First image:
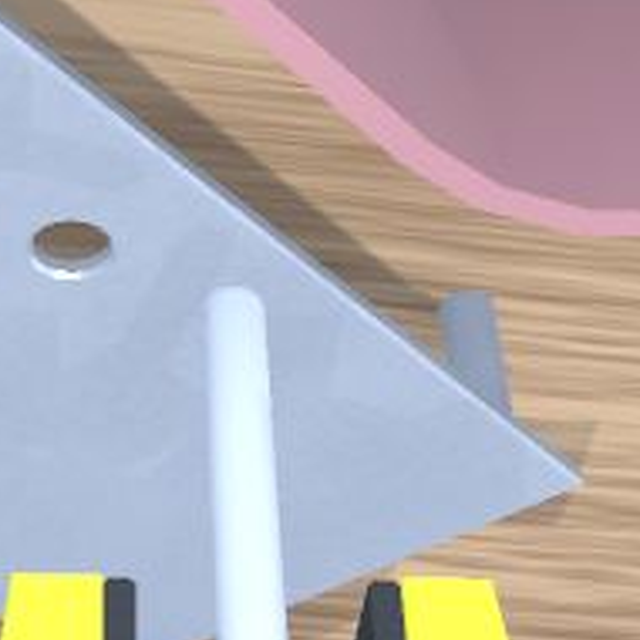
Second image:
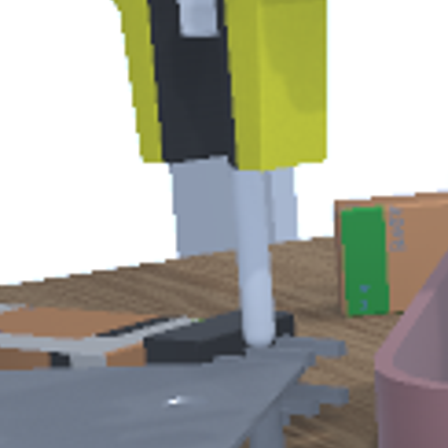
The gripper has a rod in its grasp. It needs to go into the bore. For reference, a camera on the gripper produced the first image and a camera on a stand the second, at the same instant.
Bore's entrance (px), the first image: (71,251)
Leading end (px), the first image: (232,289)
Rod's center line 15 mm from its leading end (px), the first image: (242,477)
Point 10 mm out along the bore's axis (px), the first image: (69,361)
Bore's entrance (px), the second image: (185,403)
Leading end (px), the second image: (260,347)
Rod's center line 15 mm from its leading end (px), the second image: (251,230)
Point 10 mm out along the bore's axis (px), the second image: (178,329)
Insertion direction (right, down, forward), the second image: [0.08, 0.95, 0.31]
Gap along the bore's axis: 7.9 mm
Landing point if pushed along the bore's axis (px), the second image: (265,406)
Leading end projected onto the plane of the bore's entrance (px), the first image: (227,202)

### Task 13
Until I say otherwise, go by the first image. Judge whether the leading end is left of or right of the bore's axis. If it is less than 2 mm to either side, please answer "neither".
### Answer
Right

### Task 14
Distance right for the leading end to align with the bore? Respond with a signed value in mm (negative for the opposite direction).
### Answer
-11.2

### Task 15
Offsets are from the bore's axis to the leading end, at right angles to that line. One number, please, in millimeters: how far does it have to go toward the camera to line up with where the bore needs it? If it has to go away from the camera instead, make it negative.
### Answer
-5.0 mm
